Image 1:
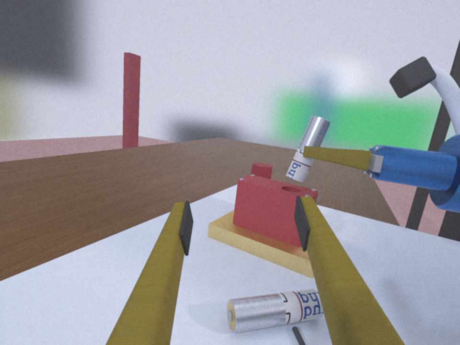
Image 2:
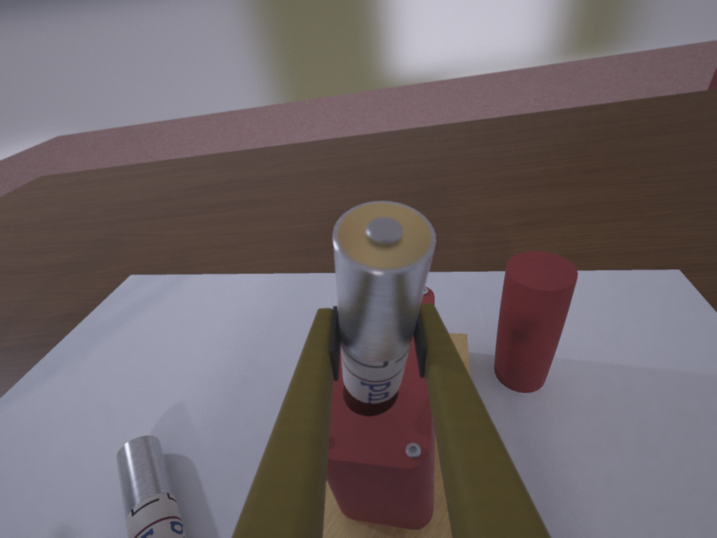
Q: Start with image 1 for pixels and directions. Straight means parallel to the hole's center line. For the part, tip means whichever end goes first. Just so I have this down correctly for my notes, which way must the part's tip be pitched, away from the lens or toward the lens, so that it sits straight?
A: Away

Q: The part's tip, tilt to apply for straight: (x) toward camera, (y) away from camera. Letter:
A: y

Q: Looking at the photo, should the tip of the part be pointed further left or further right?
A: It should be pointed further right.

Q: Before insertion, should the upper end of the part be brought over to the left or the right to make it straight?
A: left

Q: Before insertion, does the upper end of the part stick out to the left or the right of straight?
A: right

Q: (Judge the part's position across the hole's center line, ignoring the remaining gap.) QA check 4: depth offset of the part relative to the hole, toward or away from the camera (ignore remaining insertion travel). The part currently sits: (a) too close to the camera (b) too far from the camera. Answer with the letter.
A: b

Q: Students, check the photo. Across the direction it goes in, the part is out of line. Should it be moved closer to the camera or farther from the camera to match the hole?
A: Closer

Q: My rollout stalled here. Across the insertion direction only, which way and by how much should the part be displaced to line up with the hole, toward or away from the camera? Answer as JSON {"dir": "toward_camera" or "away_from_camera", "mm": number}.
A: {"dir": "toward_camera", "mm": 2}

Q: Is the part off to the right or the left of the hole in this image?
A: The right

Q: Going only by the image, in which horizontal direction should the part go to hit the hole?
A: Leftward
